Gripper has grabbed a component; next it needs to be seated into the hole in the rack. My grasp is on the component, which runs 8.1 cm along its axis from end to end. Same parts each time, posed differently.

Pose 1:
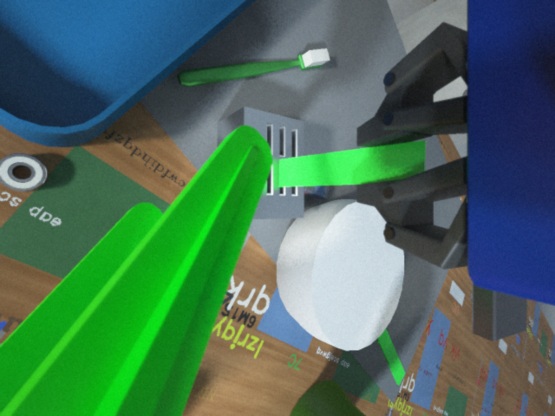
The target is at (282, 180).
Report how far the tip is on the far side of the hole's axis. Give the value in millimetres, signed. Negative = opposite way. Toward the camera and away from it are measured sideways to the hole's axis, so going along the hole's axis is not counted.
-1

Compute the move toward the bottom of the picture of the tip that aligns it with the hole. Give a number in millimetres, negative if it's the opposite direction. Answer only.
4

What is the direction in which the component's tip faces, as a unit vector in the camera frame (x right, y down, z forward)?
[-0.71, -0.03, 0.70]

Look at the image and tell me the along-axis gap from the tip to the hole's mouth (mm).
1 mm

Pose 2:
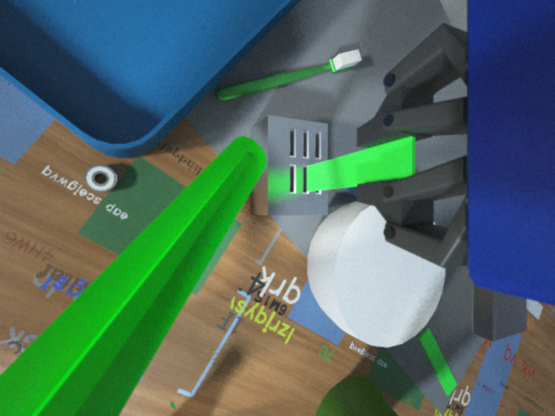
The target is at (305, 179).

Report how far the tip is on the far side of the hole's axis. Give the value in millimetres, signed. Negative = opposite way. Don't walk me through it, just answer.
0

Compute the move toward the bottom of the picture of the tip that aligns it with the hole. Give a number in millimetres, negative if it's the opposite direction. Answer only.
0

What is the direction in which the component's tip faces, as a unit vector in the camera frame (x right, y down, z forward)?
[-0.39, 0.00, 0.92]

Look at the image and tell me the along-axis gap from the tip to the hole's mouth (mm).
4 mm

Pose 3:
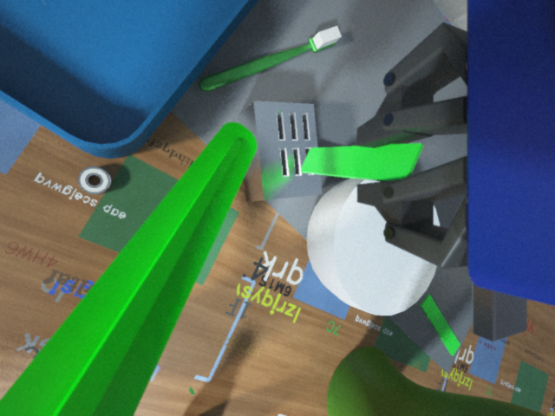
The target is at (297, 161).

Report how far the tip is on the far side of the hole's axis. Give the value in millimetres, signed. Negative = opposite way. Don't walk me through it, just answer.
2

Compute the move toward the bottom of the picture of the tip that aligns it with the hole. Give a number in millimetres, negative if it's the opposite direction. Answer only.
-1

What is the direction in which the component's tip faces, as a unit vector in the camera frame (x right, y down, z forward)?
[-0.42, -0.17, 0.89]

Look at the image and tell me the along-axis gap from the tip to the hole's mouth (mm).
9 mm

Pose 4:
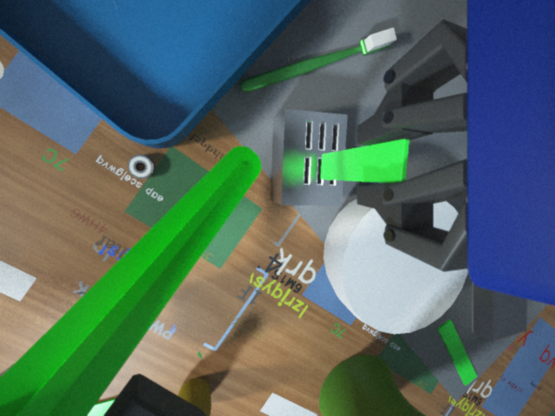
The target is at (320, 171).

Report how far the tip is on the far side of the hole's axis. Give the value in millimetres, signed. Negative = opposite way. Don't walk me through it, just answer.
-1

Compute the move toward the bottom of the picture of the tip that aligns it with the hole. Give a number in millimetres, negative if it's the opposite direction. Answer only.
3

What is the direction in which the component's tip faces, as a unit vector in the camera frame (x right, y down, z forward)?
[-0.22, -0.12, 0.97]

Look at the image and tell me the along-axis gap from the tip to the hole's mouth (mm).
7 mm
